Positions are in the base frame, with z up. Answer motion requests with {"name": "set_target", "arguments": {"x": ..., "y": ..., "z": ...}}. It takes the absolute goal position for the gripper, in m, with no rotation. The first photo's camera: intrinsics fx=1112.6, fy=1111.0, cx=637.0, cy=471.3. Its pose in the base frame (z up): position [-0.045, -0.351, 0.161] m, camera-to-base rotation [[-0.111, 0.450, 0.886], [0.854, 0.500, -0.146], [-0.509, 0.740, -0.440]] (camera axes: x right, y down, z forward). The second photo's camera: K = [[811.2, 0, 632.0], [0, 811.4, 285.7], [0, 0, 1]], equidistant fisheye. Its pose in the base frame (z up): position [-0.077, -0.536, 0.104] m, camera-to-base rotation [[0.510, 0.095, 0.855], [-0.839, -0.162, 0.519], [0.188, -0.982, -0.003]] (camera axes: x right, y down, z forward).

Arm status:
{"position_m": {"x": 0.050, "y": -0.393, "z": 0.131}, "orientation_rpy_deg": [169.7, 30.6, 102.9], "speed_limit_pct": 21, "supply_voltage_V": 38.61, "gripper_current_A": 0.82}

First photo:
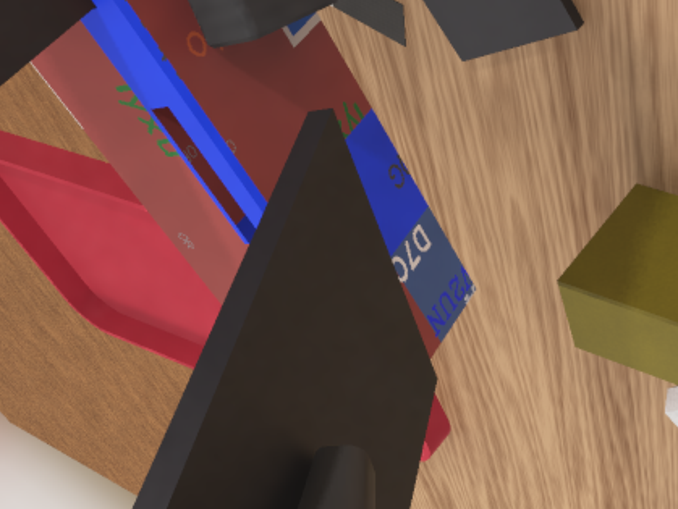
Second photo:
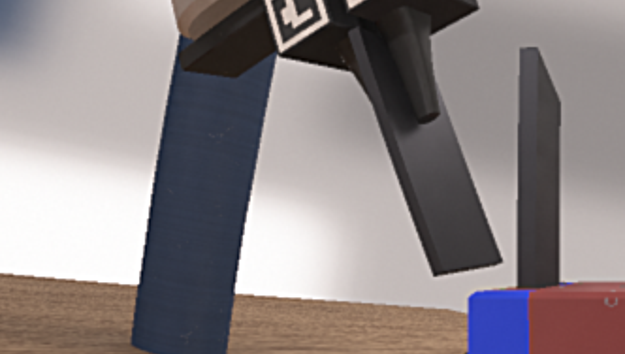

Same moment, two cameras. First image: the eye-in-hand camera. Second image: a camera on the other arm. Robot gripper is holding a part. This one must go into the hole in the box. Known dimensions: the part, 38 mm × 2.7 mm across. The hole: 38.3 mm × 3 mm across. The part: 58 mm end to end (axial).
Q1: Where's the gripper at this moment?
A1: {"x": 0.050, "y": -0.393, "z": 0.131}
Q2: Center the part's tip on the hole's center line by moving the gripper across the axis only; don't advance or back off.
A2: {"name": "set_target", "arguments": {"x": 0.060, "y": -0.412, "z": 0.135}}
